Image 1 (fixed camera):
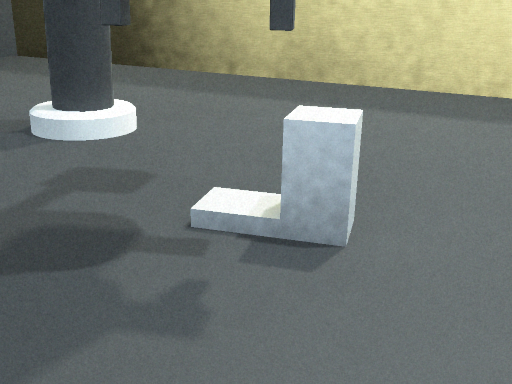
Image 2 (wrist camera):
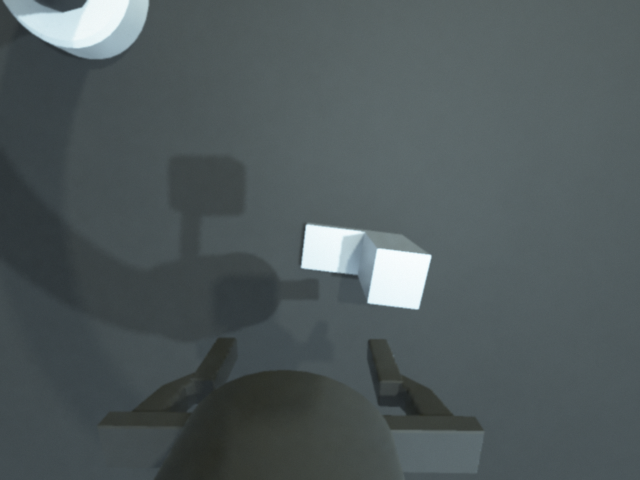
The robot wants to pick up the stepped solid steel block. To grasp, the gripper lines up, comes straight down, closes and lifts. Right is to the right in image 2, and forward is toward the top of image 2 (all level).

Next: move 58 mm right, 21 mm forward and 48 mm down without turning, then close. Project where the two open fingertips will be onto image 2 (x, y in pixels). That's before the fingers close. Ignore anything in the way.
(345, 274) and (444, 275)

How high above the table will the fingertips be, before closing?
53 mm

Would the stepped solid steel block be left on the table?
No.

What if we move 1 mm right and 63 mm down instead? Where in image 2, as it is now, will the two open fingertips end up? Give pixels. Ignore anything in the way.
(266, 293) and (354, 294)

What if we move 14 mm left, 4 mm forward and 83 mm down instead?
(253, 277) and (333, 278)

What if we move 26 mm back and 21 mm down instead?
(251, 364) and (359, 365)

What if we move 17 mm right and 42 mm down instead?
(283, 307) and (382, 308)
